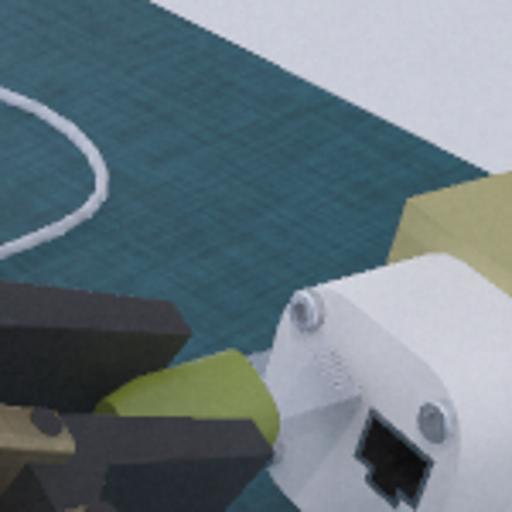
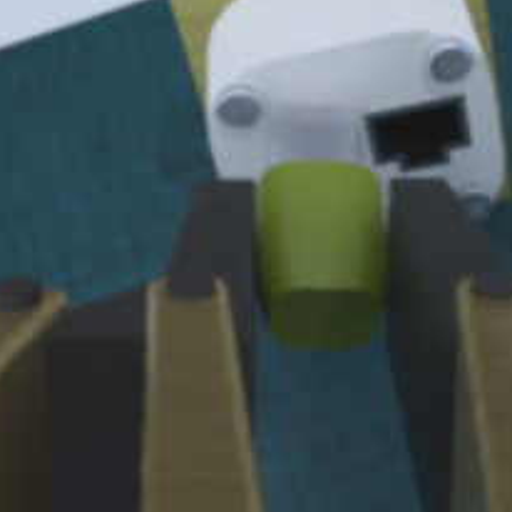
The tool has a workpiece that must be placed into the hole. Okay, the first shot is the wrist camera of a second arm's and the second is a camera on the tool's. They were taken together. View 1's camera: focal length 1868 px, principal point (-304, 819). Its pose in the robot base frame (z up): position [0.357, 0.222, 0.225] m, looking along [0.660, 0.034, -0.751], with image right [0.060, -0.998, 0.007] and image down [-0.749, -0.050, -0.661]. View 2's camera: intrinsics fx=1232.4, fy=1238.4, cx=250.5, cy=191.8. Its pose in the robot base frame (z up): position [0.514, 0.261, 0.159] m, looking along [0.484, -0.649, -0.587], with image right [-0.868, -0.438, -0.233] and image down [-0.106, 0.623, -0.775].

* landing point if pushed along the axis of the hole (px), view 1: (341, 376)
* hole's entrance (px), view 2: (418, 130)
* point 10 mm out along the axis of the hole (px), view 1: (337, 477)
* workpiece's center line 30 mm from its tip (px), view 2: (322, 278)
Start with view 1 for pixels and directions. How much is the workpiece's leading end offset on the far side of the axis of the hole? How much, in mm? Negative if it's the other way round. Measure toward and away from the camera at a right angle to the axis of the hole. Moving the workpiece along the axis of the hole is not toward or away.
6.1
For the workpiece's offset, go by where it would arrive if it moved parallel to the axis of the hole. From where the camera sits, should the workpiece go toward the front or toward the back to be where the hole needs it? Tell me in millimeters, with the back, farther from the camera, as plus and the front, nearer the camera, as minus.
-6.1 mm
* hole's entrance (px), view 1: (393, 458)
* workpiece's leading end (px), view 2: (314, 125)
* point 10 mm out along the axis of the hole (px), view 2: (428, 172)
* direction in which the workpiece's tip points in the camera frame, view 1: [0.92, -0.31, 0.22]
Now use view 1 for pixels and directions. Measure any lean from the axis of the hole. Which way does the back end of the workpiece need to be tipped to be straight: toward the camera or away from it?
The back end needs to be tipped toward the camera.
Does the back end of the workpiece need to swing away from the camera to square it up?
No
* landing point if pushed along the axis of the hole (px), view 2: (313, 122)
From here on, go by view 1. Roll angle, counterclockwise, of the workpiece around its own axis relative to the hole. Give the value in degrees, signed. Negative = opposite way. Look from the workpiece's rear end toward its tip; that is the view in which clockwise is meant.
-15
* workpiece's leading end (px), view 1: (336, 377)
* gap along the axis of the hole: 0.9 mm
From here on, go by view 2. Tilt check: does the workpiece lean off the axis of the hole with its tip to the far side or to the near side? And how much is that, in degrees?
near side, 3°
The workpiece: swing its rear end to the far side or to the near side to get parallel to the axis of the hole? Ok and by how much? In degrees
near side, 3°
